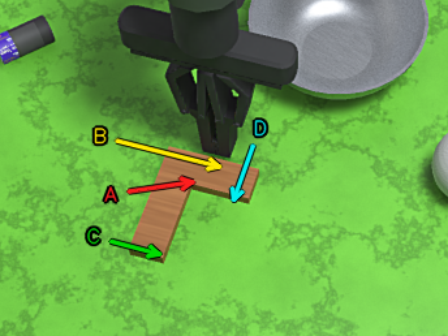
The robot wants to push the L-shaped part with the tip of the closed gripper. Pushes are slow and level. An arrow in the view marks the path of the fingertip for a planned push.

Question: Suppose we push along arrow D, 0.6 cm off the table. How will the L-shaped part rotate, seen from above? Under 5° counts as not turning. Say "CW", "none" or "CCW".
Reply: CW
